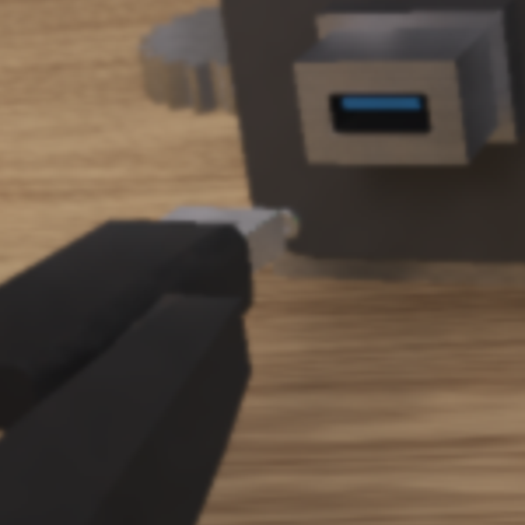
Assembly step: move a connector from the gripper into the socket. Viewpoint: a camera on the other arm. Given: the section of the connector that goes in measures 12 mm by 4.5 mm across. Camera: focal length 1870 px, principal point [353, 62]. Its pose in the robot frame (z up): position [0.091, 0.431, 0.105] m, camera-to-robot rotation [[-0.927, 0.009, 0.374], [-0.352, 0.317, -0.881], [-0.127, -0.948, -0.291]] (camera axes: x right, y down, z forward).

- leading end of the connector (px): [232, 228]
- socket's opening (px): [379, 113]
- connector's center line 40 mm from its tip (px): [17, 373]
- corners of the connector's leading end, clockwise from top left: [179, 205], [282, 209], [287, 251], [184, 246]
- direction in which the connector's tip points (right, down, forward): [0.40, -0.23, 0.89]
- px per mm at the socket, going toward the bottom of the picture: 7.8
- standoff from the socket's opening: 34.8 mm
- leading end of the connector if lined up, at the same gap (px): [264, 229]
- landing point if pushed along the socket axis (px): [352, 113]
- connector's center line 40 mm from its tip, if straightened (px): [39, 414]
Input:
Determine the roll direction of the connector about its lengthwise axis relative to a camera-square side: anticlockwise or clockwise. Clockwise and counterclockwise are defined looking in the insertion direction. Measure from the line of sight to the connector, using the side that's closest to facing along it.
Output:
clockwise
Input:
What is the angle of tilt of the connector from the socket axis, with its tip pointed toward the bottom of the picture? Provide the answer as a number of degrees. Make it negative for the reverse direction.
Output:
5
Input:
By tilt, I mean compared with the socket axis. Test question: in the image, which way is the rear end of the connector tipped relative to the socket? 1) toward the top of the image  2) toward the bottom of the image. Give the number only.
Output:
1
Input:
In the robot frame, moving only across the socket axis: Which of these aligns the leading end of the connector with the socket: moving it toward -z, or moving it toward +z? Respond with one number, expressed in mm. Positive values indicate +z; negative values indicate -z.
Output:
0.0
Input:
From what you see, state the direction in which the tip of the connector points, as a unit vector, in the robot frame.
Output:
[-0.04, -0.99, -0.09]
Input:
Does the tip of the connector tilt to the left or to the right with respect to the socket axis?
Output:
right
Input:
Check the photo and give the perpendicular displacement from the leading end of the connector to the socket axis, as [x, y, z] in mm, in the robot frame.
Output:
[-3.5, 0.0, 0.0]
